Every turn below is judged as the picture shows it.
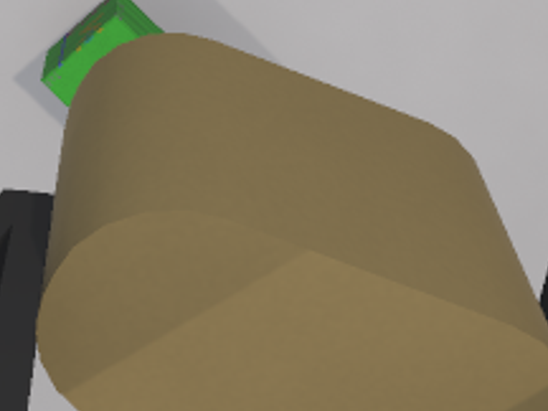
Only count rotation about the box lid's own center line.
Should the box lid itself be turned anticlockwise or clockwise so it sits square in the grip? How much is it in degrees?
Anticlockwise, 16°
